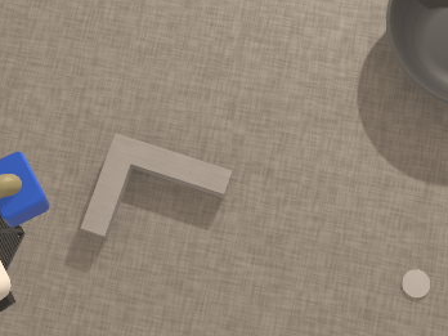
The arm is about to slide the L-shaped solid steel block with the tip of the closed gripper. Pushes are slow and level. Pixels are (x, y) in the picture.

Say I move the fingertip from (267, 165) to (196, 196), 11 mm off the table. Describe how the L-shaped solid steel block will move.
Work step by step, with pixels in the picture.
In the picture, it goes mostly left.
The center of mass is at (146, 177).
The push's line passes below the center of mass.
Pushing left, below the center of mass, turns it clockwise.
Answer: It slides, and turns clockwise by about 15° (seen from above).
